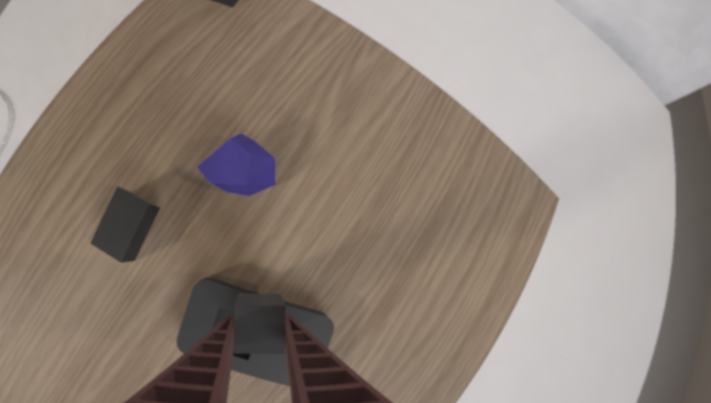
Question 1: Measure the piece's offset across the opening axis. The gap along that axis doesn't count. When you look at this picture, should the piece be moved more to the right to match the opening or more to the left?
left
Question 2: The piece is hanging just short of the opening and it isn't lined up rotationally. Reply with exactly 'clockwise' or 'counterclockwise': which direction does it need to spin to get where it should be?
clockwise
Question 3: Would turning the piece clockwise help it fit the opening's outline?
Yes.
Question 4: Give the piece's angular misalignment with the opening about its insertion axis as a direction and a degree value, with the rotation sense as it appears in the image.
anticlockwise 17.5 deg
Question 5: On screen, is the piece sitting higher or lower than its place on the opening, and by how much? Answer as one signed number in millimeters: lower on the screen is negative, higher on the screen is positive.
+16 mm
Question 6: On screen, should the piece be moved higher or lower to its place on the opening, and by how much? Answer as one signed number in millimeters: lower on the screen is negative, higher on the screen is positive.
-16 mm
